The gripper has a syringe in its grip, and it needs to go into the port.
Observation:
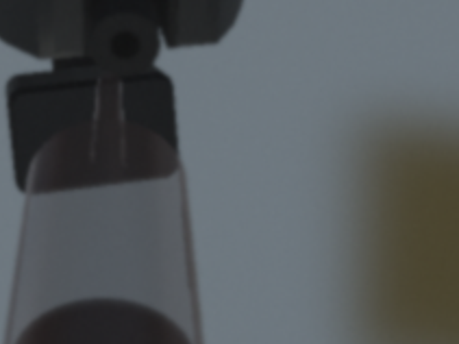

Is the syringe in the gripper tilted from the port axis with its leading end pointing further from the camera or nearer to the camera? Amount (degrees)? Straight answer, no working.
nearer, 2°
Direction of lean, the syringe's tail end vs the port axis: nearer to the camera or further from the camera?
further
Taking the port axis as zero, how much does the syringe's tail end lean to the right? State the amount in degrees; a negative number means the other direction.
-2
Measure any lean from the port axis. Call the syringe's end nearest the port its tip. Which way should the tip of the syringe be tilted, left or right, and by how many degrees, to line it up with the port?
Left, 2 degrees
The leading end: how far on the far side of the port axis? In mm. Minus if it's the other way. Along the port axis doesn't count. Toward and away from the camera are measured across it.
+0.7
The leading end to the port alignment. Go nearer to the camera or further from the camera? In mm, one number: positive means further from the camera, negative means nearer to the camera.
-0.7
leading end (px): (109, 82)
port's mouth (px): (125, 45)
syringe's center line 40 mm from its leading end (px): (104, 294)
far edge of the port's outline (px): (125, 59)
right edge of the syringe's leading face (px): (121, 81)
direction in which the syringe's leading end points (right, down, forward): [0.00, -0.47, 0.88]
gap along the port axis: 9.5 mm
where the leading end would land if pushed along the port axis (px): (108, 50)
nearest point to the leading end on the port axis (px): (127, 76)
